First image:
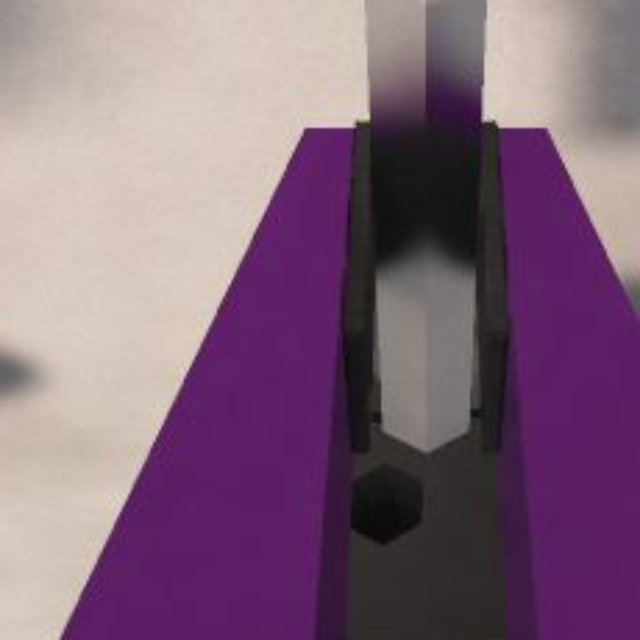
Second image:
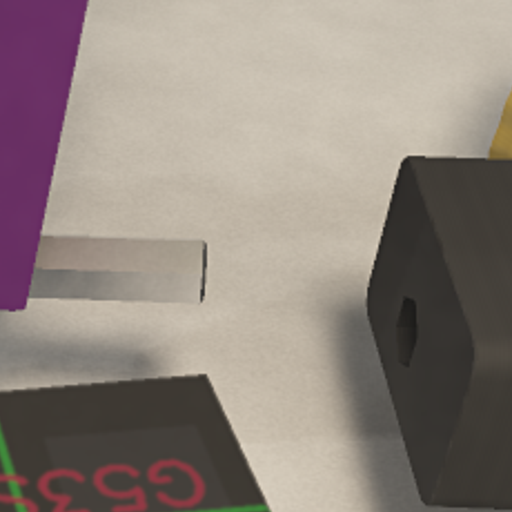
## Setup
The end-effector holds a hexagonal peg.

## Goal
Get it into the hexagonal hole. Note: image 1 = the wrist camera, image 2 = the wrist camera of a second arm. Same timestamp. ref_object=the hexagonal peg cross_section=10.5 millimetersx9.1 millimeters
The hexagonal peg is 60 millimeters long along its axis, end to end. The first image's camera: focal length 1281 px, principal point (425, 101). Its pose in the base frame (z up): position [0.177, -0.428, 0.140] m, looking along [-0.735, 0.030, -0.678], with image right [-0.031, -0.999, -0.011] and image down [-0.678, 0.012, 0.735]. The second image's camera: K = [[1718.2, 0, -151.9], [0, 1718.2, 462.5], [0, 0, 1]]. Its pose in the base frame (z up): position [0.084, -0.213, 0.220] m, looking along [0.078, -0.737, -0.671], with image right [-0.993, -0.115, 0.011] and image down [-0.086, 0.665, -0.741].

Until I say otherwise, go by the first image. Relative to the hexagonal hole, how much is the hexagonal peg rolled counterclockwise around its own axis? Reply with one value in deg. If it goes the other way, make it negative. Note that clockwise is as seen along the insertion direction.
+1
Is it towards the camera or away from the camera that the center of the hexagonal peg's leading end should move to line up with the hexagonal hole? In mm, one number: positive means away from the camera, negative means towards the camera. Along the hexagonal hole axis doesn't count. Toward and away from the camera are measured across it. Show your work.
The first image: tip at (425, 412), hexagonal hole at (384, 503)
The second image: tip at (204, 271), hexagonal hole at (406, 331)
Let g be the gap along the axis, d the offset away from the first image's camera, and s the offset to the right in the first image
s ≈ 7.0 mm
In the first image it looks 7.6 mm out along the axis: 0.44 g + 0.9 d - 0.04 s = 7.6
In the second image it looks 28.7 mm out along the axis: 0.96 g + 0.11 d + 0.25 s = 28.7
Solving: g = 28.7 mm, d = -5.3 mm
So: +5.3
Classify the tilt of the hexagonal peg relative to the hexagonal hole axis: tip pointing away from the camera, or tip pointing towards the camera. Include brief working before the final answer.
Tip at (425, 412)
50 mm back along its center line: (425, 61)
If it were straight, that would be at (364, 95)
The difference has a component of 22.9 px away from the camera
At about 9.06 px/mm, that's 22.9 / 9.06 = 2.5 mm
Its tail end leans asin(2.5 / 50) = 3° that way, so its tip points towards the camera
So: towards
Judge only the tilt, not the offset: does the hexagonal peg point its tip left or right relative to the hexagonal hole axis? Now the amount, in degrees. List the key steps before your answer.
Tip at (425, 412)
50 mm back along its center line: (425, 61)
If it were straight, that would be at (364, 95)
The difference has a component of 69.1 px right
At about 12.58 px/mm, that's 69.1 / 12.58 = 5.5 mm
Its tail end leans asin(5.5 / 50) = 6° that way, so its tip points left
So: left, 6°
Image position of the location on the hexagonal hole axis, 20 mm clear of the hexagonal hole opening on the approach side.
(363, 425)
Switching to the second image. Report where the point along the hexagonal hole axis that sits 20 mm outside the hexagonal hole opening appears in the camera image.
(266, 326)
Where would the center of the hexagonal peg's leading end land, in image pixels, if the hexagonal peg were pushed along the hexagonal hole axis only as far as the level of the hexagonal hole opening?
(401, 278)
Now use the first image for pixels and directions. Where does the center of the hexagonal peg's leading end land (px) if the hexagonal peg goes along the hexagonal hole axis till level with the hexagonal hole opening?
(448, 528)
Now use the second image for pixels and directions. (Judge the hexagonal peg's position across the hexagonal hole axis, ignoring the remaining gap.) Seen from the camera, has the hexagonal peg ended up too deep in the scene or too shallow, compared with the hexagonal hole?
Too deep
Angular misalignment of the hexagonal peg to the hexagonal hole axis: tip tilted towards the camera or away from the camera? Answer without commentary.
towards
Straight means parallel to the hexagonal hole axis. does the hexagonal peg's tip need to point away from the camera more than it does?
yes
